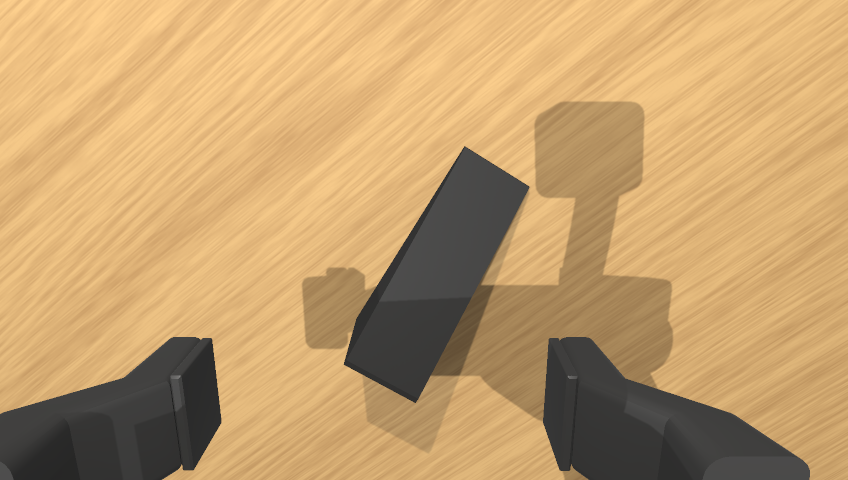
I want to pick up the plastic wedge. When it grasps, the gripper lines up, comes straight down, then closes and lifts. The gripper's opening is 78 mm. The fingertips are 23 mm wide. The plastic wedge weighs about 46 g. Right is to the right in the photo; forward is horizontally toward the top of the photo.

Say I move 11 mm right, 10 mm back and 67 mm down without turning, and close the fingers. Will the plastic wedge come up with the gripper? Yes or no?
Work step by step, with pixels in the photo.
Open fingertips: (317, 308) and (535, 308)
Their height above the table: 28 mm
Way in: clear.
The fingers overlap it by 9 mm from their tips.
They meet a corner or a slope.
That's too steep for friction to hold.
Answer: No
